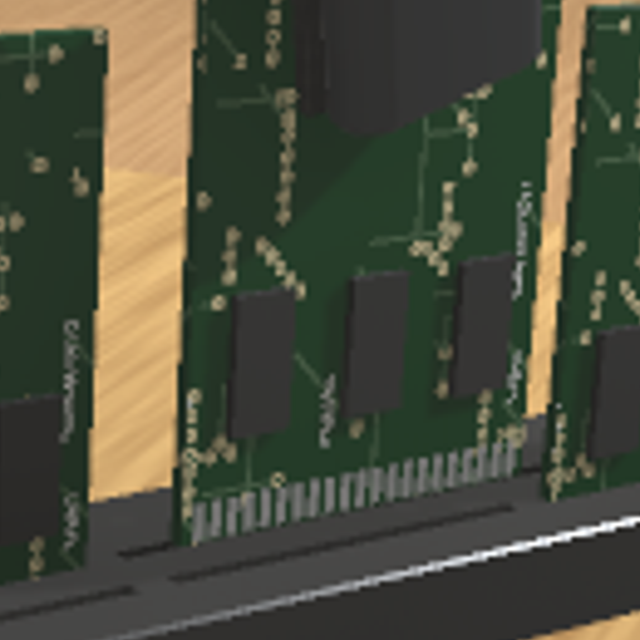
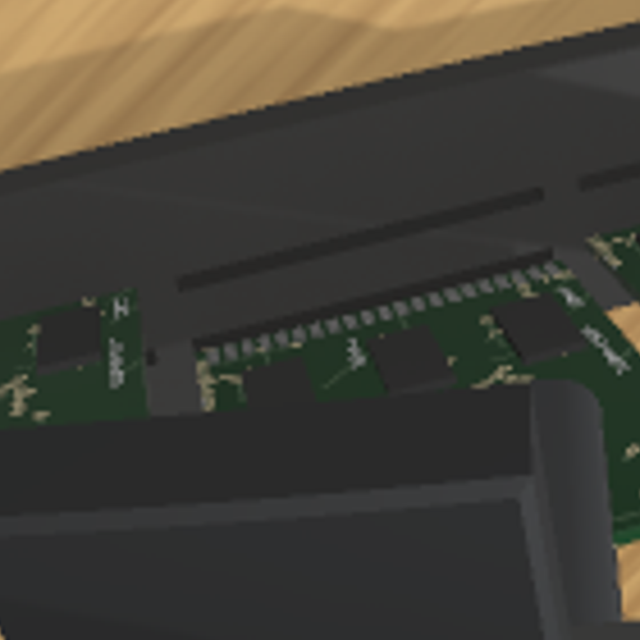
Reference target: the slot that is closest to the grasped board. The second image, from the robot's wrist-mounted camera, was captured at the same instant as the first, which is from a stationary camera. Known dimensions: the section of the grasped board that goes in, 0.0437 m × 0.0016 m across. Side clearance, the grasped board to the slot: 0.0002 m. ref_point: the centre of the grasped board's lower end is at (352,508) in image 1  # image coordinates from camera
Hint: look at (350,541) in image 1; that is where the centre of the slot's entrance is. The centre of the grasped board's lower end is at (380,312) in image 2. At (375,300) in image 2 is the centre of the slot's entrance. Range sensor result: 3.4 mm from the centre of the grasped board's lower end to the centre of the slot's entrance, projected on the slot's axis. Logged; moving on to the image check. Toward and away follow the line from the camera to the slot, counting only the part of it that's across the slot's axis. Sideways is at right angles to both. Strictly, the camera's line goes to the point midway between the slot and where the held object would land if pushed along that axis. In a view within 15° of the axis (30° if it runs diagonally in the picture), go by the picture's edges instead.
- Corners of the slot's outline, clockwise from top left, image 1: (165,577), (505,503), (519,509), (178,583)
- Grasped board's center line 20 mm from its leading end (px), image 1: (366,306)
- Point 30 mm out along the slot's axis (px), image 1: (372,238)
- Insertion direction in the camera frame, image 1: [-0.05, 0.94, 0.34]
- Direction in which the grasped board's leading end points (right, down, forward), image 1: [-0.04, 0.94, 0.34]
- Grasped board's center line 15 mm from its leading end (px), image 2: (407,365)
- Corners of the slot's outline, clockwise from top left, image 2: (190,339), (552,247), (554,262), (194,354)
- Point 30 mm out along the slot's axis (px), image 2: (432,414)
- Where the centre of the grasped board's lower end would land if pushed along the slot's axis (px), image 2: (375,300)
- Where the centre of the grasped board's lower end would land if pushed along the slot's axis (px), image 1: (350,541)
